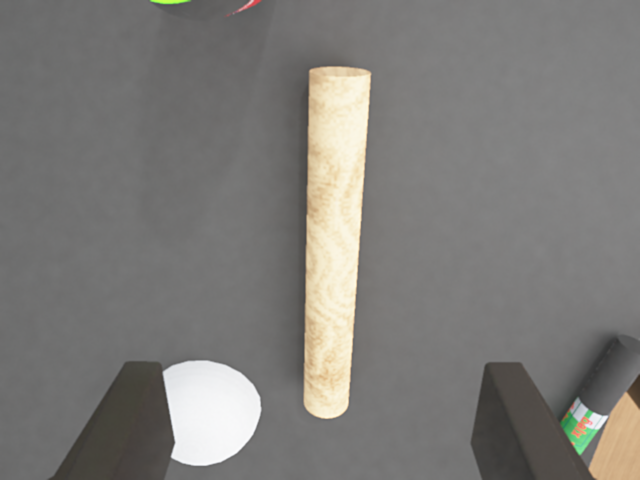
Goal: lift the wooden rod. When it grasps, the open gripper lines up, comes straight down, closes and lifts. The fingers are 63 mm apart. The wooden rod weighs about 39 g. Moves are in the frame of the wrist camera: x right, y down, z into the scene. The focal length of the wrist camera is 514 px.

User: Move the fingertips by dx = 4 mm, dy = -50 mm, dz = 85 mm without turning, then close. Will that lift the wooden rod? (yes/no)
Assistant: no

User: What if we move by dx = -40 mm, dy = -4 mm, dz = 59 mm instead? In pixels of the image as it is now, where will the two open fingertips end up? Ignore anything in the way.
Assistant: [99, 332] and [295, 332]

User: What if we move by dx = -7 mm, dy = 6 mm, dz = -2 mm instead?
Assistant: [131, 439] and [445, 439]

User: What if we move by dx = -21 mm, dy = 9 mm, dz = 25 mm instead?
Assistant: [116, 409] and [364, 410]

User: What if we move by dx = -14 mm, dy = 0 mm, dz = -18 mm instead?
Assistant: [56, 437] and [425, 438]

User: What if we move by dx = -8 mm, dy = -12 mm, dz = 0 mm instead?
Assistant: [128, 346] and [435, 346]

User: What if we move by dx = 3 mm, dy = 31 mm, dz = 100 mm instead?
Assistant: [250, 402] and [407, 402]
